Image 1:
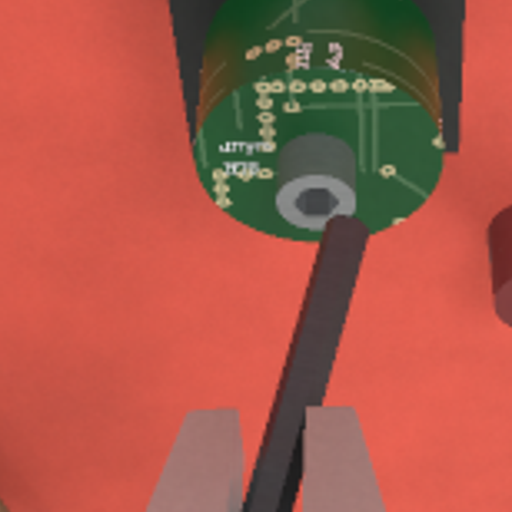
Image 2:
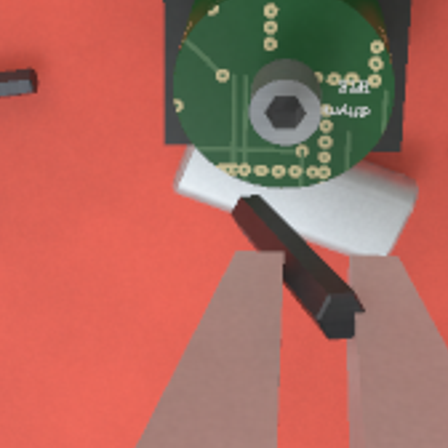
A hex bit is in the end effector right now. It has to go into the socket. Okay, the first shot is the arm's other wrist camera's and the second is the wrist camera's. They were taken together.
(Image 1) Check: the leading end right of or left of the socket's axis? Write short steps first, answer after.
Leading end at (348, 223), socket at (316, 202)
Gap along the axis ≈ 11.6 mm
Pushed straight in, it lands at (348, 151)
Its miss has a component of 31.8 px right
Scale that way ≈ 8.21 px/mm
Offset = 31.8 / 8.21 = 3.9 mm
Answer: right

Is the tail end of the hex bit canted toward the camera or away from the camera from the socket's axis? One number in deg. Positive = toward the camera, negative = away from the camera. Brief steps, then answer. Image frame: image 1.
If it were straight, the hex bit would be seen about 48° from end-on
It's seen about 65° from end-on
Its tail end leans 65 - 48 = 17° away from the camera, so its leading end points toward the camera
Answer: -17

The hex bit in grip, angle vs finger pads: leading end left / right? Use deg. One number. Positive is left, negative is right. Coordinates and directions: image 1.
-15

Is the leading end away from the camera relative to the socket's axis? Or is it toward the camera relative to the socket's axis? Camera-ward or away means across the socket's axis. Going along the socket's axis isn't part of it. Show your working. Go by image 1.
Image 1: leading end at (348, 223), socket at (316, 202)
Image 2: leading end at (249, 211), socket at (285, 112)
Let g be the gap along the axis, d the offset away from image 1's camera, and s the offset to the right in image 1
s ≈ 3.9 mm
In image 1 it looks 2.3 mm out along the axis: 0.73 g + 0.68 d - 0.01 s = 2.3
In image 2 it looks 13.0 mm out along the axis: 0.43 g - 0.9 d - 0.02 s = 13.0
Solving: g = 11.6 mm, d = -9.0 mm
Answer: toward
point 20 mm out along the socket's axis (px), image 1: (315, 330)
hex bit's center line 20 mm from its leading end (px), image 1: (302, 385)
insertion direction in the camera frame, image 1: [-0.02, -0.72, 0.69]
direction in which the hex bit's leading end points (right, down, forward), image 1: [0.24, -0.86, 0.45]
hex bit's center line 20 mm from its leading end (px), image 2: (288, 256)
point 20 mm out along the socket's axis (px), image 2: (282, 184)
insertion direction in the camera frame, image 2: [0.01, -0.33, 0.94]
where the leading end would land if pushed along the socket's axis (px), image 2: (253, 169)

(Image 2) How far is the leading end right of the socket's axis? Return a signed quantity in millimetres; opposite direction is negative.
-3.8

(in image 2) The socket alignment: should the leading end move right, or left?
right
